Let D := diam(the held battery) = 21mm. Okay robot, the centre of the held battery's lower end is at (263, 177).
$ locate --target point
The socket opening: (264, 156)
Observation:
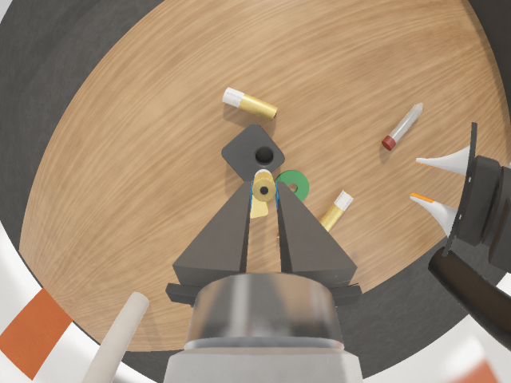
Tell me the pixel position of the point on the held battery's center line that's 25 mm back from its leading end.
(263, 181)
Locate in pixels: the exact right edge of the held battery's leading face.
(272, 178)
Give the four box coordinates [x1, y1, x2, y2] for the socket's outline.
[255, 147, 273, 165]
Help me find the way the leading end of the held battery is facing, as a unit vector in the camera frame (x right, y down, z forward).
[0.03, -0.22, 0.98]
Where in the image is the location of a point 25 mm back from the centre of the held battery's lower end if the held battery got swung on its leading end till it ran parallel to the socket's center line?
(263, 183)
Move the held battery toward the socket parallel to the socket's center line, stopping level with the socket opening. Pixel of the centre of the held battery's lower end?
(263, 177)
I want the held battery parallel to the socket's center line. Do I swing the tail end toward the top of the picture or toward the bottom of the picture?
Down
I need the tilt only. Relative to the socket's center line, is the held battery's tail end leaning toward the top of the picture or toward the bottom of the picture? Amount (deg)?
6.5° up
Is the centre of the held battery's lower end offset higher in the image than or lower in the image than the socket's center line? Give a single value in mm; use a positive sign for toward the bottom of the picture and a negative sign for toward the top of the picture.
+25
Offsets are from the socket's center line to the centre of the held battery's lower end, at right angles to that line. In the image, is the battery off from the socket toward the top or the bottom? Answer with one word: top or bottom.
bottom
